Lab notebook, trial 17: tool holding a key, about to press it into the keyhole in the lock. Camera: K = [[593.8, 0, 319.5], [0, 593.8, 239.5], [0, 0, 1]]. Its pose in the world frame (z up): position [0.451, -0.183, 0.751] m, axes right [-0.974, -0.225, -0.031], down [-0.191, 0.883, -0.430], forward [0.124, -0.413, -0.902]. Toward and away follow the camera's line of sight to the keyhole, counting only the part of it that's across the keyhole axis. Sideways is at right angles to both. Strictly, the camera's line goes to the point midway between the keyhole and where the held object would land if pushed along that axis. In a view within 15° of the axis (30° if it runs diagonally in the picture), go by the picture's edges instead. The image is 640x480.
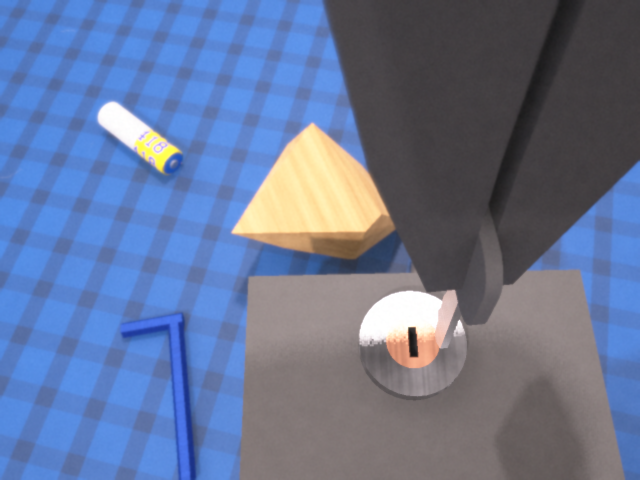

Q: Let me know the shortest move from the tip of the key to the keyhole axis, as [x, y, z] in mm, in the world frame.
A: [5.7, 0.4, 0.0]
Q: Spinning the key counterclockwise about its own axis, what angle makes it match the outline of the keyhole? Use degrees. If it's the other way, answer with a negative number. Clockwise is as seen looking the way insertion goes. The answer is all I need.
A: -5
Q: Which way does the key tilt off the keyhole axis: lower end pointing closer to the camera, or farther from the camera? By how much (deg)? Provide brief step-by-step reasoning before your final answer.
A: Lower end at (439,337)
20 mm back along its center line: (451,304)
If it were straight, that would be at (452,311)
The difference has a component of 6.1 px farther from the camera
At about 4.25 px/mm, that's 6.1 / 4.25 = 1.4 mm
Its tail end leans asin(1.4 / 20) = 4° that way, so its lower end points closer to the camera
=> 4° closer
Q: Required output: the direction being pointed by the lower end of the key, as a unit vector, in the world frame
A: [-0.03, 0.08, -1.00]
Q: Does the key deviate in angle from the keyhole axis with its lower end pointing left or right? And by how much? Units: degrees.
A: 3° right
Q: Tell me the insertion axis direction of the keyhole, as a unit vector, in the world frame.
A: [0.00, 0.00, -1.00]
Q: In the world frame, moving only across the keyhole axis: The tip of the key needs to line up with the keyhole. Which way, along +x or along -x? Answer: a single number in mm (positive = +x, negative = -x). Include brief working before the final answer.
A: Move right ≈ -5.4 mm, along [-0.97, 0.26, 0.00]
Move farther from the camera ≈ -1.8 mm, along [-0.26, -0.97, 0.00]
x: -5.4 × -0.97 + -1.8 × -0.26 = 5.7 mm
=> 5.7
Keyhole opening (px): (412,341)
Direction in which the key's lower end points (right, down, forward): [0.04, 0.51, 0.86]
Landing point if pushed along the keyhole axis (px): (434,345)
